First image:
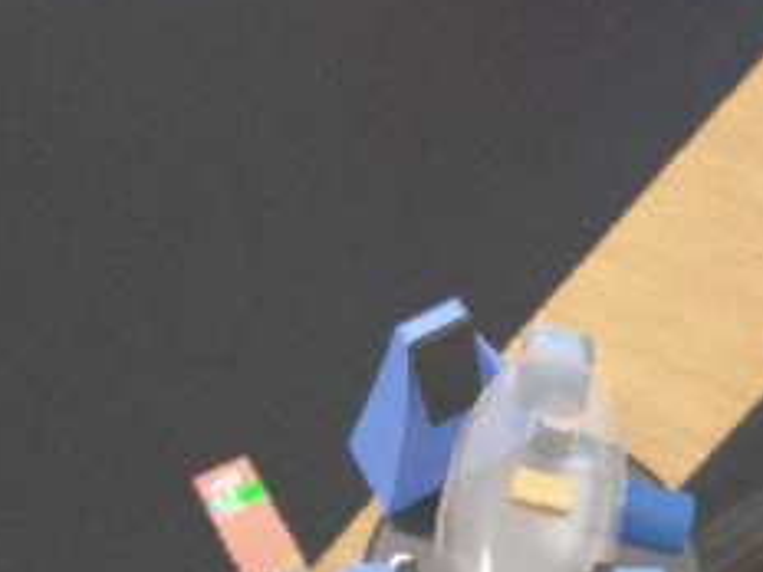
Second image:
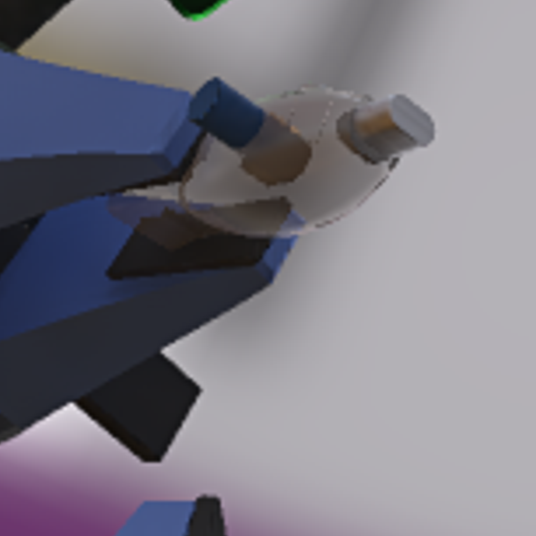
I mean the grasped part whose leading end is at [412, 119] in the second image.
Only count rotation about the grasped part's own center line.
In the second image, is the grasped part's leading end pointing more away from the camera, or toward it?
Toward

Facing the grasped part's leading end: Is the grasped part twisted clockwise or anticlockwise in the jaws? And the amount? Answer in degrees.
11° anticlockwise

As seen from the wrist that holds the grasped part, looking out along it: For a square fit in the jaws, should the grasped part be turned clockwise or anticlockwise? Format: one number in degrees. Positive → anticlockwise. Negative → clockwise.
11

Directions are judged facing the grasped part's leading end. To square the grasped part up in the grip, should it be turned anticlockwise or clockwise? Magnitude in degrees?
11° clockwise
